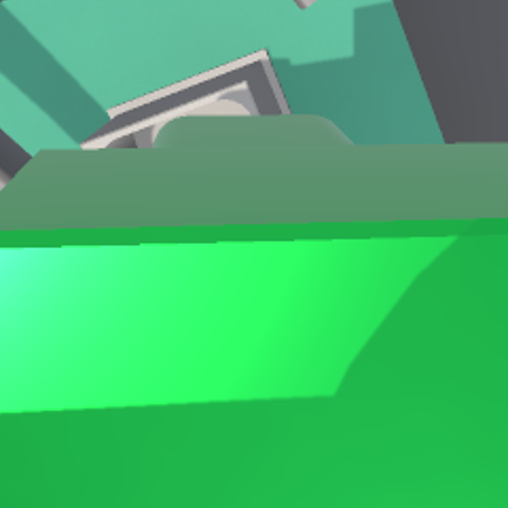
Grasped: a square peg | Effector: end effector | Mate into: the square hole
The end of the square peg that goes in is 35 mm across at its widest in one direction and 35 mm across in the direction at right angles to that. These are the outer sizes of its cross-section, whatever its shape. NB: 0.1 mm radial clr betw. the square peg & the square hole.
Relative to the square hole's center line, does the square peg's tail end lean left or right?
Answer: right
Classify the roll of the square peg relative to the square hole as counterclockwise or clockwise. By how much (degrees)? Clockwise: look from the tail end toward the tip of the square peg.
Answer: clockwise, 21°
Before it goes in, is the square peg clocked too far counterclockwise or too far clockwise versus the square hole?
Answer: clockwise
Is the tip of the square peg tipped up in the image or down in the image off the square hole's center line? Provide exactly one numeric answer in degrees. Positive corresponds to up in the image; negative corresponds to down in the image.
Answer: -3
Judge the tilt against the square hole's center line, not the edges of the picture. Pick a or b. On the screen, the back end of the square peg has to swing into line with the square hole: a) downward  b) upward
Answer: a
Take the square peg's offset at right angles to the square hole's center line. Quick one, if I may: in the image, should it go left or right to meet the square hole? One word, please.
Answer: left
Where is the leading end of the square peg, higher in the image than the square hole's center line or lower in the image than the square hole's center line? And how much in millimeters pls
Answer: higher, 5.5 mm
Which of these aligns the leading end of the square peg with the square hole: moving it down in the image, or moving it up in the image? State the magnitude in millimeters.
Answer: down, 5.5 mm
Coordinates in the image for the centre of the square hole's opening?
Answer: (197, 194)
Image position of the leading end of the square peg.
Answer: (250, 208)
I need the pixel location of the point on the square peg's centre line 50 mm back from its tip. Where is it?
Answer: (266, 274)
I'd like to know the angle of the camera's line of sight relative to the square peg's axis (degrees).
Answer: 11°
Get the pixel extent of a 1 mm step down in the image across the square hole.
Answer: 4.5
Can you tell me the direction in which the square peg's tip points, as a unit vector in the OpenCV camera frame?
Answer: [-0.15, -0.20, 0.97]
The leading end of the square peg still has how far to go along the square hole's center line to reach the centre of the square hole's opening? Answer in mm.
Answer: Unclear when looking along the axis: roughly 14 to 40 mm. A look from the side would help.
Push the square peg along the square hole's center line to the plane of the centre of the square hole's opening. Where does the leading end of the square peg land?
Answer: (264, 169)
